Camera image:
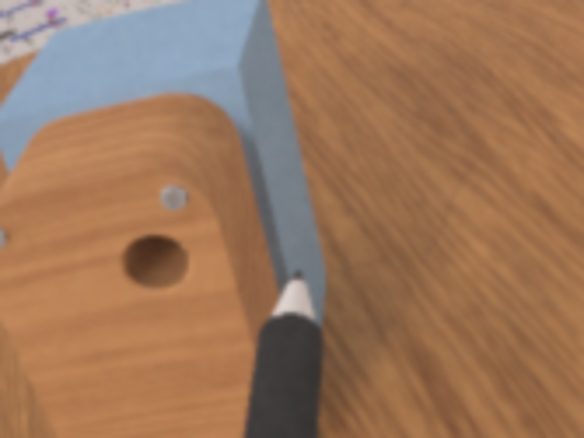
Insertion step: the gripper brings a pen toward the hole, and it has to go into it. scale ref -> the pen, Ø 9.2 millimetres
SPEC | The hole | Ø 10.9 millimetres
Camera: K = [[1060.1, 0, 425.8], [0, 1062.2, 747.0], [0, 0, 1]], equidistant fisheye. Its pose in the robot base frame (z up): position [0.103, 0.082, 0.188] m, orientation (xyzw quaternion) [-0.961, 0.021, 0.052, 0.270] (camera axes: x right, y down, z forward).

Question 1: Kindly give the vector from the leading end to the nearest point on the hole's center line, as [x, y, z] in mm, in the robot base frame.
[-24.4, -0.3, -0.2]
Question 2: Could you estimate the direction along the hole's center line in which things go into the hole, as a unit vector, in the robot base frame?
[-0.01, 1.00, 0.00]
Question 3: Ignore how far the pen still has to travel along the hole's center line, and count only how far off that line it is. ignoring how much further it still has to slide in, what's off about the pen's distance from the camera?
it's too close
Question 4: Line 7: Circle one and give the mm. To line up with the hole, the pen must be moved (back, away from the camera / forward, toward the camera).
Back, away from the camera, 9.9 mm
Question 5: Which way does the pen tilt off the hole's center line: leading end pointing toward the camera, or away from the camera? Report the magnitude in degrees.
3 deg away
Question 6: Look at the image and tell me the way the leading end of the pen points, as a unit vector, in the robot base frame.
[-0.03, 1.00, -0.05]
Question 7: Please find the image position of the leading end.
(298, 272)
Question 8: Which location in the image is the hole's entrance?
(156, 264)
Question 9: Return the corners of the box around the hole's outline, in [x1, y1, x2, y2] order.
[123, 236, 189, 291]
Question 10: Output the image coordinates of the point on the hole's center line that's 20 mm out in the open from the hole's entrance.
(135, 335)
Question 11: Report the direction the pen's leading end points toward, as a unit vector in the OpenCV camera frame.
[-0.03, -0.82, 0.57]
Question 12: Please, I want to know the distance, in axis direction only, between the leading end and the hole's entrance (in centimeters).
1.01
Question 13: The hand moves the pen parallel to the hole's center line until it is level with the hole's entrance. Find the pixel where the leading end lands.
(302, 238)
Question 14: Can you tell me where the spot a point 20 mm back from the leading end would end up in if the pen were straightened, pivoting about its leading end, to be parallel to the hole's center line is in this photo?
(290, 349)
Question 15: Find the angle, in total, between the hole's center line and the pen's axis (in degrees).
3
